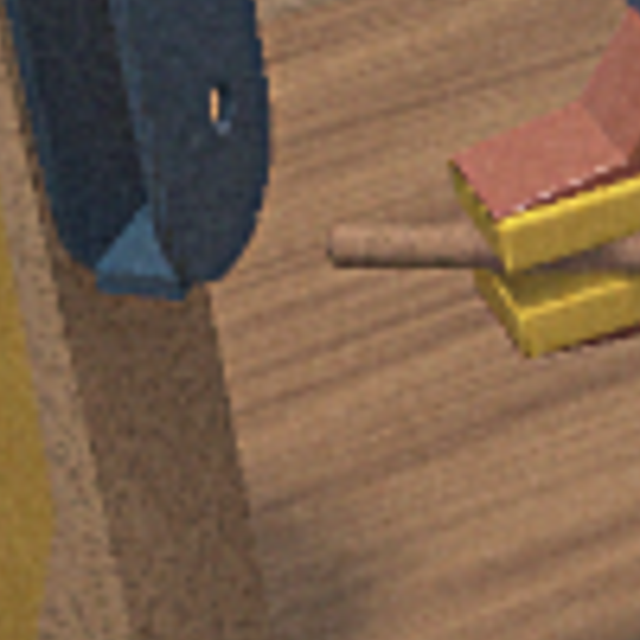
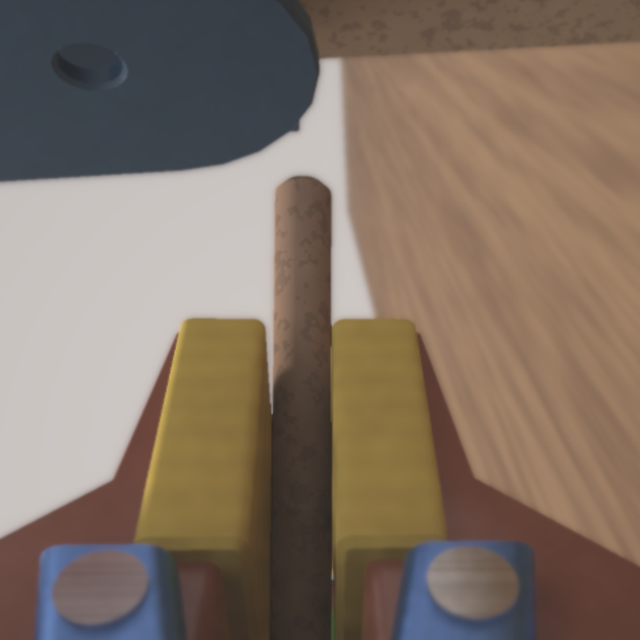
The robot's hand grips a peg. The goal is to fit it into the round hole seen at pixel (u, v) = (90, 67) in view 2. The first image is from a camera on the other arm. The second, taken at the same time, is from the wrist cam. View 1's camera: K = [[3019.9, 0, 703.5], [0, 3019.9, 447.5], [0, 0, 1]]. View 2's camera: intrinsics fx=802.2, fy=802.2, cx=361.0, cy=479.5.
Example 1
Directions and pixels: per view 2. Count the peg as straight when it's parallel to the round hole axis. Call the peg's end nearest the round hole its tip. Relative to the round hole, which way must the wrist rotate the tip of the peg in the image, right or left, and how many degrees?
Left, 5.0 degrees
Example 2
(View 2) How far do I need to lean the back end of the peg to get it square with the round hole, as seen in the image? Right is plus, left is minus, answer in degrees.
5.0°
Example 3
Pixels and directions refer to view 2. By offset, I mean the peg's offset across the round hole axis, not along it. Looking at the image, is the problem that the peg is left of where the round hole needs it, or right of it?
It's right of it.
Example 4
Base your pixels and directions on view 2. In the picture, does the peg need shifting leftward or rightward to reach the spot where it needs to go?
It needs shifting leftward.
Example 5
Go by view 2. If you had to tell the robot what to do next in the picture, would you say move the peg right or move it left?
I'd say move it left.
